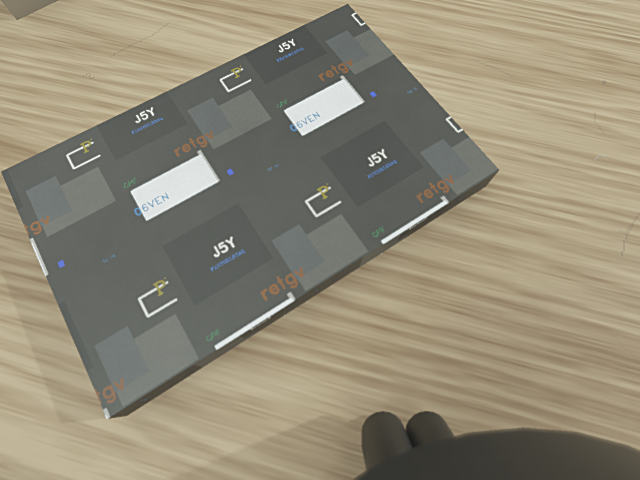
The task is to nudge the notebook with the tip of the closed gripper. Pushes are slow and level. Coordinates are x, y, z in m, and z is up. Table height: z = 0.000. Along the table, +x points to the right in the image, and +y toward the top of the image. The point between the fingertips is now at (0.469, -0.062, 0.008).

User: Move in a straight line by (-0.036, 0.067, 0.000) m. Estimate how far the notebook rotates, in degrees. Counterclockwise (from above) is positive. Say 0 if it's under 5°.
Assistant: 0
